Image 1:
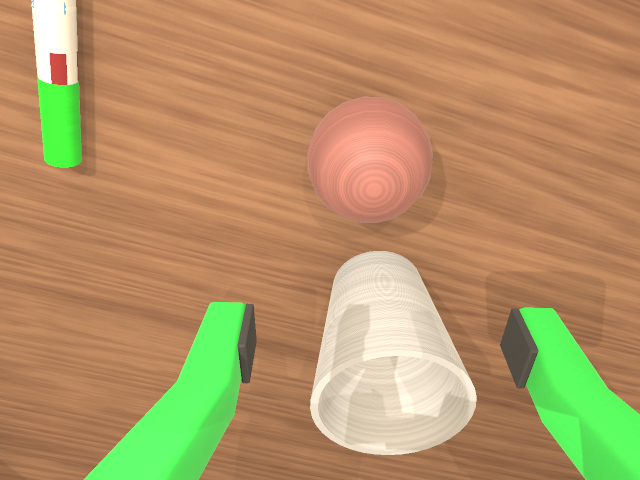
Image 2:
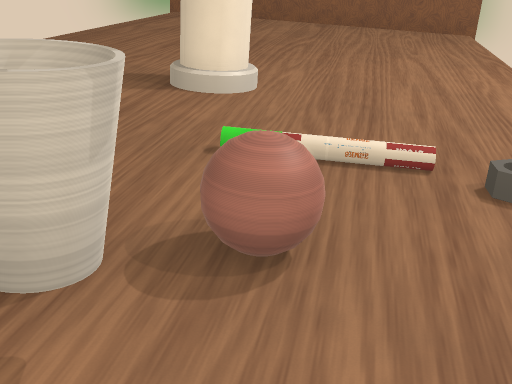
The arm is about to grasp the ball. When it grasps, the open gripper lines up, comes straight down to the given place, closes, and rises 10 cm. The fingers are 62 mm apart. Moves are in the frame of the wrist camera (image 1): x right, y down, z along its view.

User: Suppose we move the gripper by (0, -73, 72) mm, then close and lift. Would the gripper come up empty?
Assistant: Yes

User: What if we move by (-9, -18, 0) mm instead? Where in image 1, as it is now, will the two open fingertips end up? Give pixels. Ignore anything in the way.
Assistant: (220, 248) and (469, 252)

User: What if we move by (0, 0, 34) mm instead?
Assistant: (269, 303) and (463, 307)

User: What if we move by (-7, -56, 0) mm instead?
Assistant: (227, 98) and (476, 102)

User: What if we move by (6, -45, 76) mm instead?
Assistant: (296, 179) and (448, 181)

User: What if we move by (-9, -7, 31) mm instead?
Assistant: (238, 284) and (436, 287)

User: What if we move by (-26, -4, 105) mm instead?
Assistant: (229, 275) and (362, 277)

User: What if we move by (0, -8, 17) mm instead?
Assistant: (263, 285) and (481, 289)
